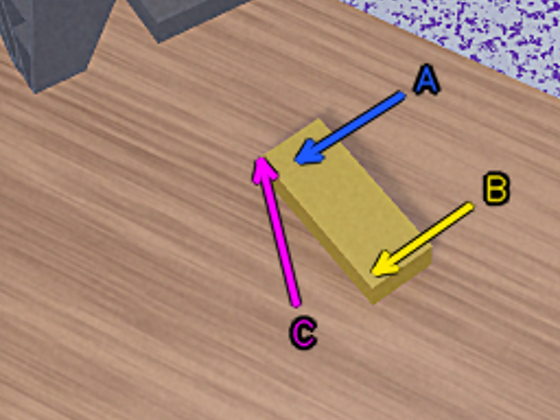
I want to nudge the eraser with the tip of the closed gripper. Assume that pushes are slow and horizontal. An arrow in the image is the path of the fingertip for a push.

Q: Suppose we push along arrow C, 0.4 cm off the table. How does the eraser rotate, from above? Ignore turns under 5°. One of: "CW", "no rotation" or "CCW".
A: CW
